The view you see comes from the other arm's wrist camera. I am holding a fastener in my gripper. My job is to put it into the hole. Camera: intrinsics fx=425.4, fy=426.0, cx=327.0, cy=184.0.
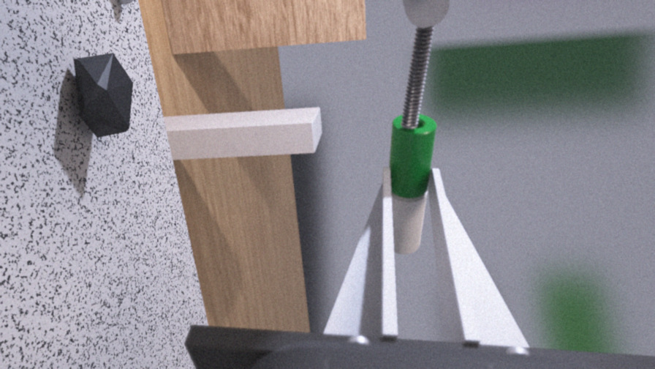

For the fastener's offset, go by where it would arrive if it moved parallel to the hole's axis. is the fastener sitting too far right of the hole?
no
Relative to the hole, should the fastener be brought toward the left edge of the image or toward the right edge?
It should be brought toward the right edge.
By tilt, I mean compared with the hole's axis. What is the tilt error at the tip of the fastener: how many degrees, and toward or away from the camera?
9° toward the camera
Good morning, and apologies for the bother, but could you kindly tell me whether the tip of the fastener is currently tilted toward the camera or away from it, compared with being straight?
Toward
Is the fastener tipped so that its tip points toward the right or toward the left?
Its tip points toward the left.
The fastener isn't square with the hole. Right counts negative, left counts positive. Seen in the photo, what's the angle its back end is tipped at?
-3°
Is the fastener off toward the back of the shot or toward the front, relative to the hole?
Toward the front
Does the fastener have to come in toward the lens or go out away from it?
out
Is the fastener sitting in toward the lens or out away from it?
in
